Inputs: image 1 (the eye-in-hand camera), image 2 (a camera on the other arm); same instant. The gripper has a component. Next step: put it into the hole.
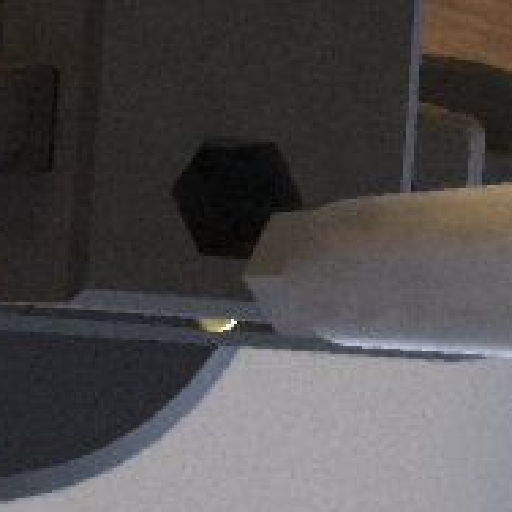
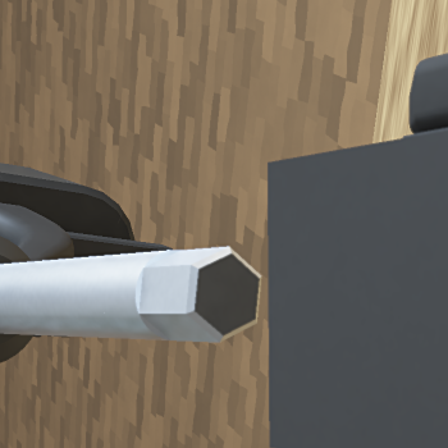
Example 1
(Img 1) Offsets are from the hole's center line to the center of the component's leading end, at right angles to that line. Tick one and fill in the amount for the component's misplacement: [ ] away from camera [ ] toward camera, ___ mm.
Away from camera, 1.2 mm
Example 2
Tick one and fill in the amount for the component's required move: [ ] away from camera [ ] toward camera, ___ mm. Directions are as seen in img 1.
Toward camera, 1.2 mm
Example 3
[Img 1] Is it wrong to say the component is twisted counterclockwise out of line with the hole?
No
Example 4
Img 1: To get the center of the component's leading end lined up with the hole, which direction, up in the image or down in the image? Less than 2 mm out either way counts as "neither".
up
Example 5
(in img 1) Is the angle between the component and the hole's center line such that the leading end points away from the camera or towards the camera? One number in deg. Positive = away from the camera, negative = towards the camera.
0.0
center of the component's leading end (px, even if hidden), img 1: (306, 272)
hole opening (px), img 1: (237, 197)
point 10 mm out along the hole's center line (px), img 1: (280, 192)
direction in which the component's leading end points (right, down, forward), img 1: [-0.38, -0.03, 0.92]
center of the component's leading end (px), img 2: (227, 294)
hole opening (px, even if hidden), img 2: (338, 315)
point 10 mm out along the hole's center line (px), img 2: (276, 314)
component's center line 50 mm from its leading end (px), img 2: (23, 298)
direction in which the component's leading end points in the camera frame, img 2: [0.57, 0.02, -0.82]
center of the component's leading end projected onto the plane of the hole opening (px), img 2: (291, 293)
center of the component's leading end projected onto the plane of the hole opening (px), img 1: (259, 273)
